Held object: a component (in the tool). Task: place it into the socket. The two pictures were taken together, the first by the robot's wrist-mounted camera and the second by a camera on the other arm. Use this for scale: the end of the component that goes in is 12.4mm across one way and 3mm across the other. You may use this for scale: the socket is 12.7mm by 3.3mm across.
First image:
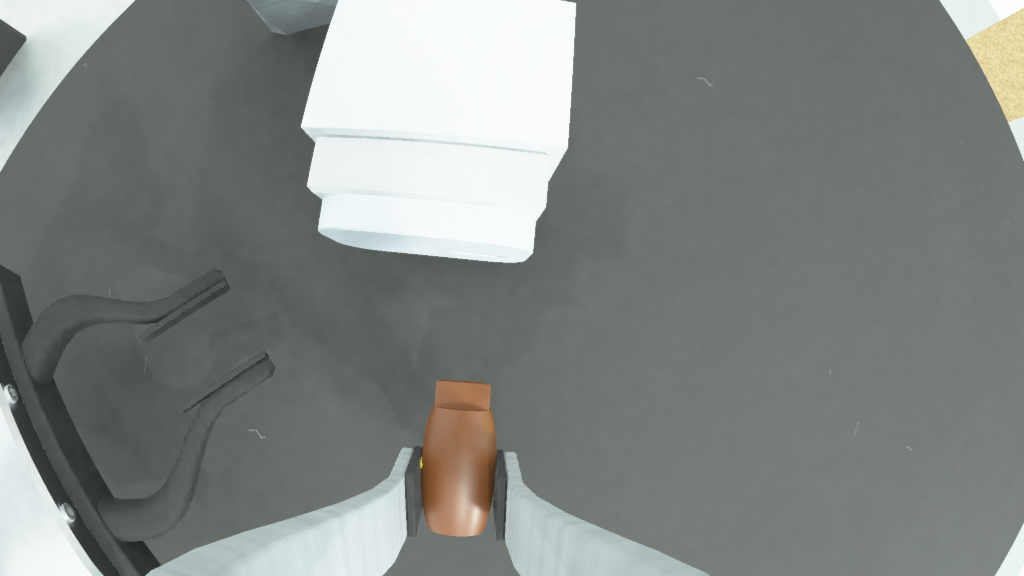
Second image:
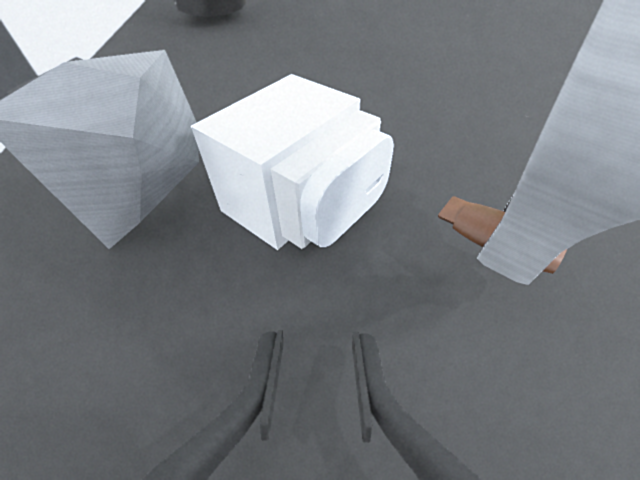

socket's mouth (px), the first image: x=478, y=254
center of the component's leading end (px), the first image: x=463, y=381
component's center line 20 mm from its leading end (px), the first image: x=458, y=464
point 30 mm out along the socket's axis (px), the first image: x=465, y=380
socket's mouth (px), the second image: x=374, y=184
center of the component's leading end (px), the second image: x=444, y=208
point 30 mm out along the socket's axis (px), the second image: x=442, y=217
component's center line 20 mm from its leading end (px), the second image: x=501, y=232
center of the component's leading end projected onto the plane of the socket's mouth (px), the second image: x=375, y=175
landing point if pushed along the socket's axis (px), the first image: x=476, y=251
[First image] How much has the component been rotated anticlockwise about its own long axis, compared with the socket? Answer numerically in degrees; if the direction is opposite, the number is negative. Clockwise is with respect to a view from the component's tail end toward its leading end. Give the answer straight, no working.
0
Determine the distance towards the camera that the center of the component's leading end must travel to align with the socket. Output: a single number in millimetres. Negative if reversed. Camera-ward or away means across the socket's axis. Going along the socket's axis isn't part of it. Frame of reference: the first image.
-5
